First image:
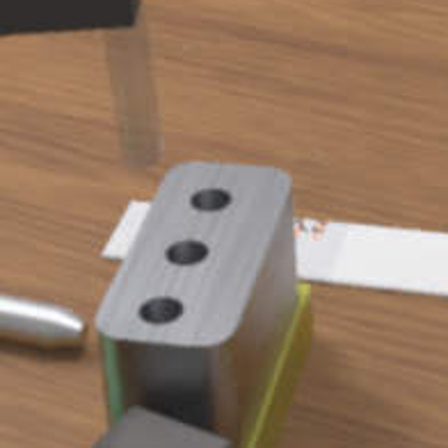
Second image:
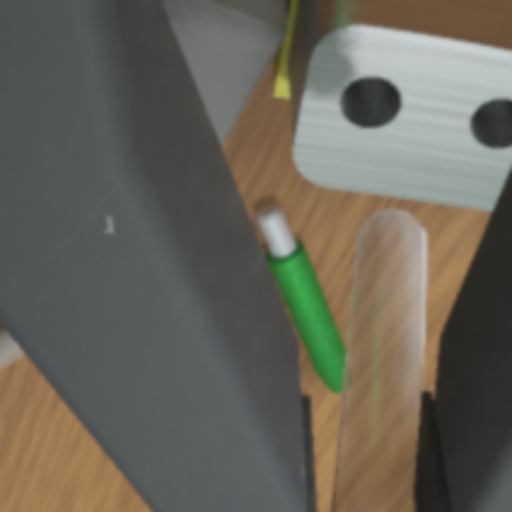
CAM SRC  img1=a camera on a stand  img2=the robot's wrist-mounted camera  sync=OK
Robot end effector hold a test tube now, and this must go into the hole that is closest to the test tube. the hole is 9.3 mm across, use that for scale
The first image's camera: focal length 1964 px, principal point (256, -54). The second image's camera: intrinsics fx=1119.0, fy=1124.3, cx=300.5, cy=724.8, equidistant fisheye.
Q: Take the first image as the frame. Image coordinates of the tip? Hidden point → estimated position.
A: (142, 157)

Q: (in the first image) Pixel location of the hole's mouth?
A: (161, 310)

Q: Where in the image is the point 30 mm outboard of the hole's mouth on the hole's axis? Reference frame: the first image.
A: (148, 185)

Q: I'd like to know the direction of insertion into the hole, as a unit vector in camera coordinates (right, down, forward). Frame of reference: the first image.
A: [0.06, 0.89, 0.44]

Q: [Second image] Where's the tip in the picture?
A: (392, 235)

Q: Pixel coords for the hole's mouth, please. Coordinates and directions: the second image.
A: (370, 102)

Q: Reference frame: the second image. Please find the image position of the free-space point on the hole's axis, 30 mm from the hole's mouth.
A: (390, 209)

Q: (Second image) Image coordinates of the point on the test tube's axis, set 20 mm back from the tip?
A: (386, 335)

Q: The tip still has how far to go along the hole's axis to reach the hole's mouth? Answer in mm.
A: 36.8 mm

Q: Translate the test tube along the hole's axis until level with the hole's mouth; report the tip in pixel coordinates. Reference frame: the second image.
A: (367, 99)

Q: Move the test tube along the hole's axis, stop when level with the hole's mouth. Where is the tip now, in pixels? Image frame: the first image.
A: (157, 312)

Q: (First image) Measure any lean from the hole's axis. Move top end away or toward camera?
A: away

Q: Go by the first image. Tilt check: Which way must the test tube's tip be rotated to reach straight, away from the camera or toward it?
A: The tip must be rotated 7.3° toward the camera.

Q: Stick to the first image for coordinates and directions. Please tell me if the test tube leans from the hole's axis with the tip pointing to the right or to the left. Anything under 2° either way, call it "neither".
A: neither

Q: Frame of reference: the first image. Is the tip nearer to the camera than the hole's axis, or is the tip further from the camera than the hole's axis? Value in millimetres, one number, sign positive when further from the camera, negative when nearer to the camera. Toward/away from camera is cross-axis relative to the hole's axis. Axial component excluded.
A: -0.3

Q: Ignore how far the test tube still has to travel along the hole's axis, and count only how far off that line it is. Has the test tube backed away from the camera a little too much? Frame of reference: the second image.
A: No

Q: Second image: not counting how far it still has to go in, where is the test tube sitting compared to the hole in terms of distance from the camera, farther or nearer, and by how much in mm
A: nearer, 0.7 mm
